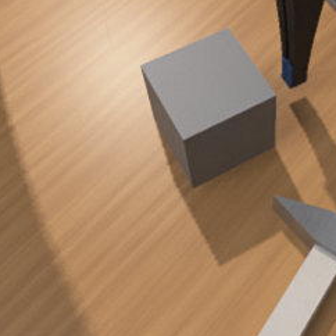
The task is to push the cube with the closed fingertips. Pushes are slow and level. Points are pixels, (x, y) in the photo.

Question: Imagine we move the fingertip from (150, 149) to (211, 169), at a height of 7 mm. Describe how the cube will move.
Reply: It slides, and turns counterclockwise by about 30° (seen from above).

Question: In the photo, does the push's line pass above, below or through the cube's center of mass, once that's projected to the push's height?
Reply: Below it

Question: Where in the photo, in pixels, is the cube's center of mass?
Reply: (210, 107)

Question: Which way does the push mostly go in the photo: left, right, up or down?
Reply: right
